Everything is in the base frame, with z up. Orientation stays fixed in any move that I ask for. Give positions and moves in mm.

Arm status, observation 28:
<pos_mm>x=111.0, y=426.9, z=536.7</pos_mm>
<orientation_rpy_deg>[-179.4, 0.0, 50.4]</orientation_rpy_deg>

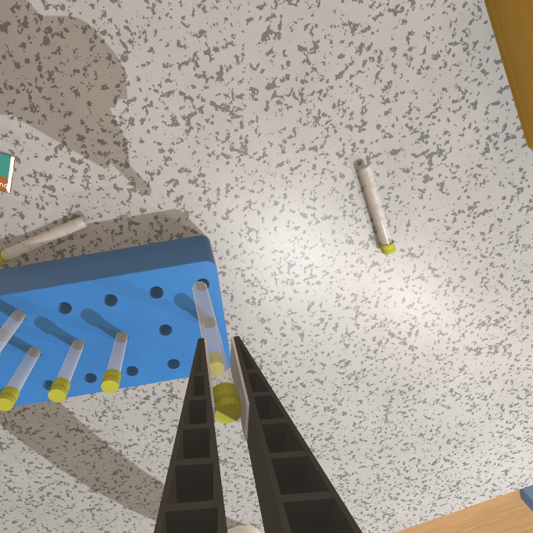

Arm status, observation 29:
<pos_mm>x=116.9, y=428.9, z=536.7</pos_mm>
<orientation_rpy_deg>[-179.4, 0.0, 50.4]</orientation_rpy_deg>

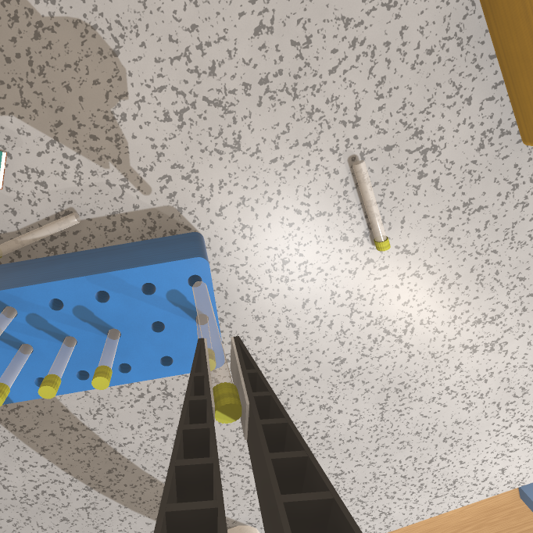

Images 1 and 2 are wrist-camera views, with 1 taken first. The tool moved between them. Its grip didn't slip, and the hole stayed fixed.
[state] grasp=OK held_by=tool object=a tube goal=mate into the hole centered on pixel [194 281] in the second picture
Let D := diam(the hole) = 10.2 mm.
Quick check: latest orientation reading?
[-179.4, 0.0, 50.4]
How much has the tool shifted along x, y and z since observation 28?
x=5.9, y=2.0, z=0.0
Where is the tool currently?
x=116.9, y=428.9, z=536.7
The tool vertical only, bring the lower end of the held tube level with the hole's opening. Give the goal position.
x=116.9, y=428.9, z=504.3
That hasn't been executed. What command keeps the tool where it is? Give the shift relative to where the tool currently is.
x=0.0, y=0.0, z=0.0
